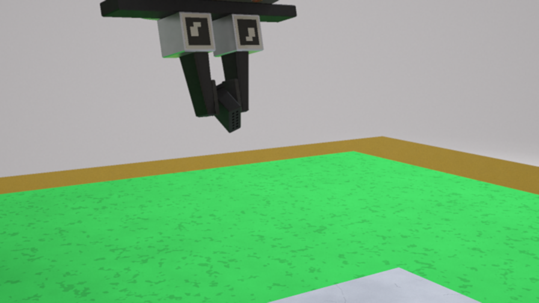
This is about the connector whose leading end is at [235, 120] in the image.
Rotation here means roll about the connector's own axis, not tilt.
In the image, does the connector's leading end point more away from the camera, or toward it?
Toward

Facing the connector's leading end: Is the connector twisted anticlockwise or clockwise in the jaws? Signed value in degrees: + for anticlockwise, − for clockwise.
+25.8
